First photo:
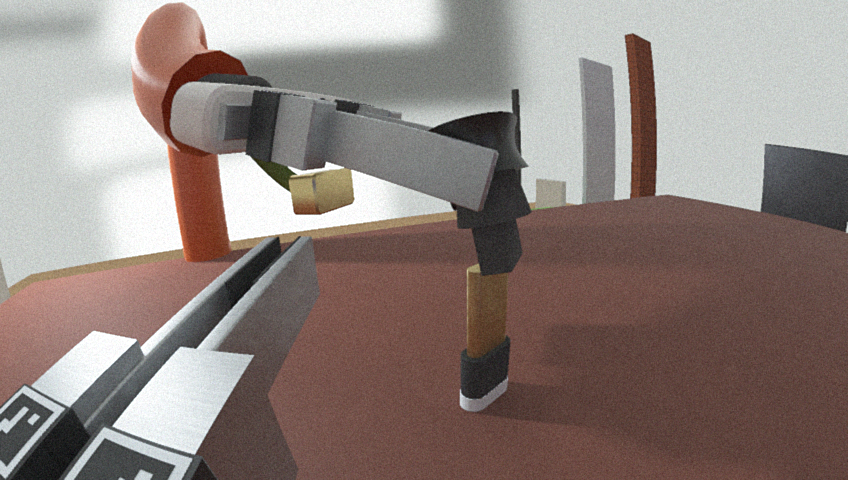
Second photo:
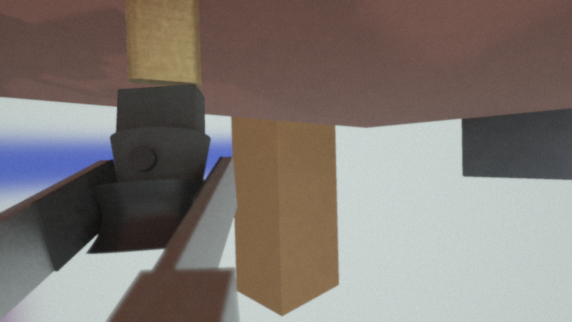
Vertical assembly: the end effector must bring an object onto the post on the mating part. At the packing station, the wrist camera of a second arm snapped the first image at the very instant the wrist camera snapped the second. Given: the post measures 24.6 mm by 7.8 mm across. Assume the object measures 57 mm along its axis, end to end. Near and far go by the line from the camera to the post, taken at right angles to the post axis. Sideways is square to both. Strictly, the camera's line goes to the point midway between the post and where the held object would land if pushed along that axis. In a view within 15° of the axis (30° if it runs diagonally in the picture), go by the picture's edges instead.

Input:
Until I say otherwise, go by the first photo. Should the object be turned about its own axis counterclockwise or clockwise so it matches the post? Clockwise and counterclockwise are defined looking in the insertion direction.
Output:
Clockwise
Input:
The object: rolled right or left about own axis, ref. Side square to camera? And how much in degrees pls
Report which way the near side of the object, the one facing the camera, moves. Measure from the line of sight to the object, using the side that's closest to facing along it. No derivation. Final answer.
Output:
Left, 14 degrees
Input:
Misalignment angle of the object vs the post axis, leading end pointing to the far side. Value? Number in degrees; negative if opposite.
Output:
-5
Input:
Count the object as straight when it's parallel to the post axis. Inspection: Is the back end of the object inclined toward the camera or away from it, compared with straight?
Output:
The back end is inclined 5° away from the camera.
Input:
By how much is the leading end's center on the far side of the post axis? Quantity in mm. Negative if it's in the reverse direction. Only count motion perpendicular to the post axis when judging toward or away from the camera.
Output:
-5.6
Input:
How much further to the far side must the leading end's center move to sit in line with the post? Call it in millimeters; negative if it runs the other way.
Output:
5.6
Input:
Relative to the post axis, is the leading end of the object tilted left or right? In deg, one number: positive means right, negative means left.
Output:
12
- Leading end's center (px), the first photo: (503, 263)
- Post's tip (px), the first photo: (488, 264)
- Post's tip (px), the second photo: (166, 83)
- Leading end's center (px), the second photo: (163, 93)
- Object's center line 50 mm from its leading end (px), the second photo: (161, 224)
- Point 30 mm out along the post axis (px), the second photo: (169, 165)
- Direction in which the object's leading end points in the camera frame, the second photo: [-0.07, -0.98, 0.20]
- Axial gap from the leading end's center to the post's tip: 2.0 mm
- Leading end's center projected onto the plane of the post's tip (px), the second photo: (163, 88)
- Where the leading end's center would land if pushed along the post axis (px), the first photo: (503, 268)
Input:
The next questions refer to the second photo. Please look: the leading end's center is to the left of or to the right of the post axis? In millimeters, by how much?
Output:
Left, 1.2 mm
